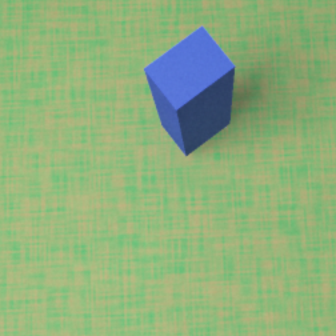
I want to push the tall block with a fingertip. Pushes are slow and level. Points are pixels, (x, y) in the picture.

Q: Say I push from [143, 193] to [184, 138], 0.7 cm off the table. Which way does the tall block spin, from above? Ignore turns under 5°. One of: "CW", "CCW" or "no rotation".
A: no rotation

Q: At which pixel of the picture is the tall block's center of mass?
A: [193, 100]

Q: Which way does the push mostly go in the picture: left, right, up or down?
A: up
